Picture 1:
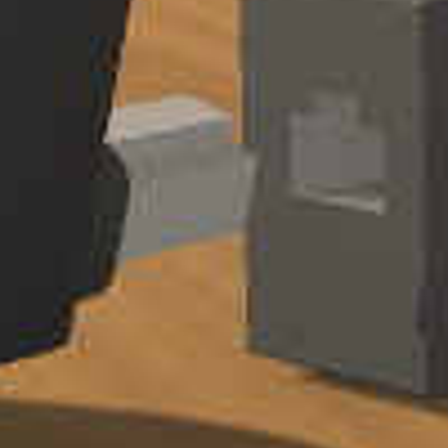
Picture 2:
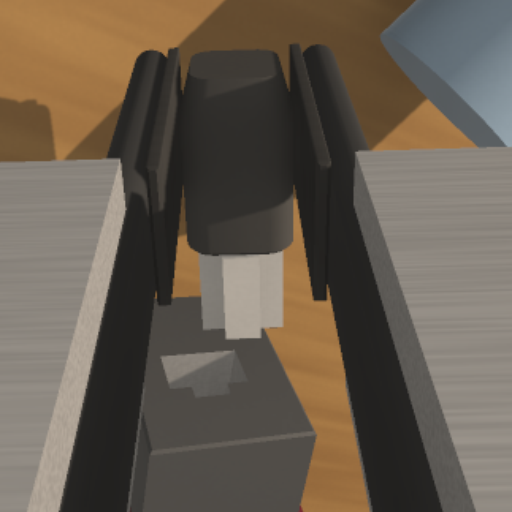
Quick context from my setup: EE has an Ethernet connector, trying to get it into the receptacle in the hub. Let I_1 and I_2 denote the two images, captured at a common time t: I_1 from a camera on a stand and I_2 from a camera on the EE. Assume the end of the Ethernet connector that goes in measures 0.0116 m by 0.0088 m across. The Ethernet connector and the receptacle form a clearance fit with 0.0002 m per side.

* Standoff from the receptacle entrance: 10 mm
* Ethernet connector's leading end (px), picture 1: (200, 167)
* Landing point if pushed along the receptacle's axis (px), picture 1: (300, 151)
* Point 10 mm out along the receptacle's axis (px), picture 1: (236, 178)
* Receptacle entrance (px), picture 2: (203, 368)

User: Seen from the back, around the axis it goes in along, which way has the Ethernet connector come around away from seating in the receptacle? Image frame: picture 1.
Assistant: Clockwise

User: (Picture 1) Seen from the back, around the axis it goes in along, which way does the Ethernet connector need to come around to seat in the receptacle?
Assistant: Counterclockwise
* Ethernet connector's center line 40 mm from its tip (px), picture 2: (234, 63)

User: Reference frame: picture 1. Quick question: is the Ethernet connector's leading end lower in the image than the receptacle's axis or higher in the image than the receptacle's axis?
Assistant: Higher

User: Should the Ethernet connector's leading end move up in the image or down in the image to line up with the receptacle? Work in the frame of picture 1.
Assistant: Down
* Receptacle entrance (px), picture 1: (337, 162)
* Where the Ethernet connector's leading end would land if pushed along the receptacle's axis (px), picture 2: (233, 367)
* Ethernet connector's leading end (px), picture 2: (242, 314)

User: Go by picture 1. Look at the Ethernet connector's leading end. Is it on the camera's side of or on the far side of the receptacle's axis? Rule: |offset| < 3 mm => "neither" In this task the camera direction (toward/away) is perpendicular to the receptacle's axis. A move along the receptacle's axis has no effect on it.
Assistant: Far side
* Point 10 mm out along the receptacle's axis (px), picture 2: (211, 315)

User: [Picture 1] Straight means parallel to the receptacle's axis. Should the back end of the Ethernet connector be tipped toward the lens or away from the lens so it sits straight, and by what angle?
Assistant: Away from the lens, 9.2°

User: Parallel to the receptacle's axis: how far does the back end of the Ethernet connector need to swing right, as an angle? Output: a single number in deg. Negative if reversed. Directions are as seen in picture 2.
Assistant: 9.1

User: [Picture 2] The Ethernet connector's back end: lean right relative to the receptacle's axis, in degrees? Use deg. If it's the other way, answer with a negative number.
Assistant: -9.1
